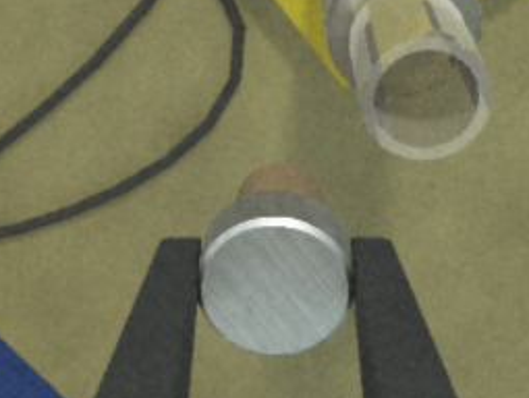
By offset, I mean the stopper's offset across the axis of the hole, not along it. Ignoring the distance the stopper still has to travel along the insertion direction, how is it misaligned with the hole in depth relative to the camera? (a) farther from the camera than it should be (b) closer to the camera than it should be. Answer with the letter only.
a
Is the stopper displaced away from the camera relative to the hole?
Yes
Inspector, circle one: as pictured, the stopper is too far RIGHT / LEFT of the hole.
Left
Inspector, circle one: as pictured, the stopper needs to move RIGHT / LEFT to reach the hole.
Right
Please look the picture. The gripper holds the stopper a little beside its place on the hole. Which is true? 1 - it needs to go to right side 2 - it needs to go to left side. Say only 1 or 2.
1
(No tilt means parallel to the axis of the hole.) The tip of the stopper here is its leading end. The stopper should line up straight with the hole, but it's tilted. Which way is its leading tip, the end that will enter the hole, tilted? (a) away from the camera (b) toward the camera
a
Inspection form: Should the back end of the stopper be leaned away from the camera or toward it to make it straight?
The back end should be leaned 2° away from the camera.
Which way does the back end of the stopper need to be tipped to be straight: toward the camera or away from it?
The back end needs to be tipped away from the camera.
